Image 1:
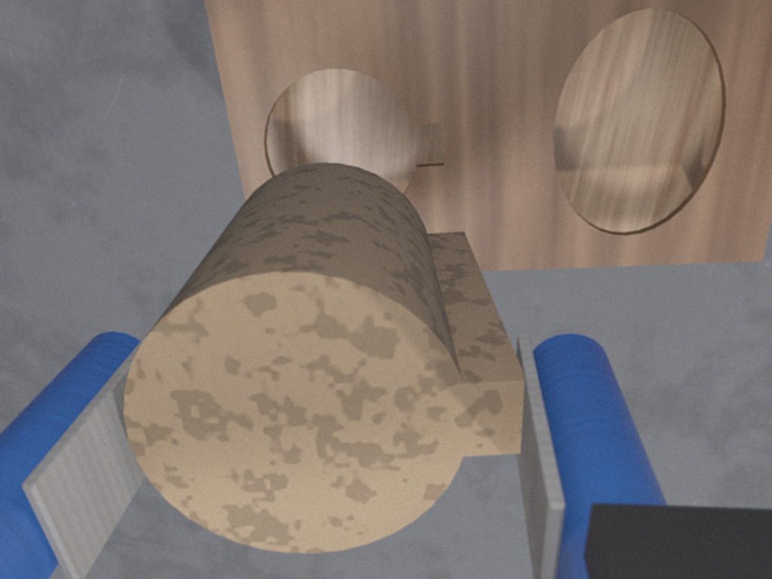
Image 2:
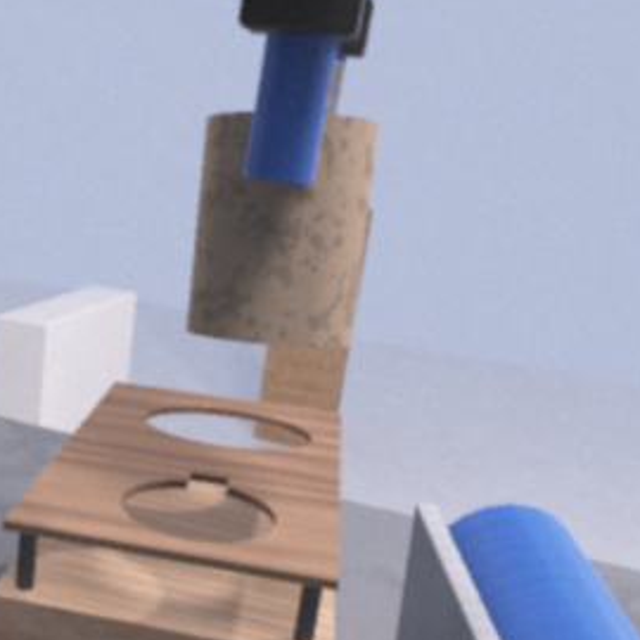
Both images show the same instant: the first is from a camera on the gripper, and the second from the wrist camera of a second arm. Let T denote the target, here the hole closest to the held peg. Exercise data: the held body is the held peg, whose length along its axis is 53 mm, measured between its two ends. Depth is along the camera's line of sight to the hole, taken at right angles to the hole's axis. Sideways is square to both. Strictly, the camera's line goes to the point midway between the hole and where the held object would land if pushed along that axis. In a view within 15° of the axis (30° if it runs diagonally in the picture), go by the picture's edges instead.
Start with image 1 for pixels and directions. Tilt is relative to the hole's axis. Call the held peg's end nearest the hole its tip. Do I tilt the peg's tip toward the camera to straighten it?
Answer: Yes.
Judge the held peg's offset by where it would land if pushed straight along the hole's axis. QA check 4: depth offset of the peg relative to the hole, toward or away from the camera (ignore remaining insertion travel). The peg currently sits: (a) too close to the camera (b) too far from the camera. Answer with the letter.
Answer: b
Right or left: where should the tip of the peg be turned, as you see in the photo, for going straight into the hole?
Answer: right
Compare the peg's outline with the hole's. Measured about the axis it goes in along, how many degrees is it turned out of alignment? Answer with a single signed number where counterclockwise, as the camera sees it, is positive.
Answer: -2 degrees
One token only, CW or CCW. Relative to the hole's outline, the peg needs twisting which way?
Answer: CCW
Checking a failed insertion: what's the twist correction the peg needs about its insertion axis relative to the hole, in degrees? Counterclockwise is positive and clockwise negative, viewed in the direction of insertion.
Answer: 2°
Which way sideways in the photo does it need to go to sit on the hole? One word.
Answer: left
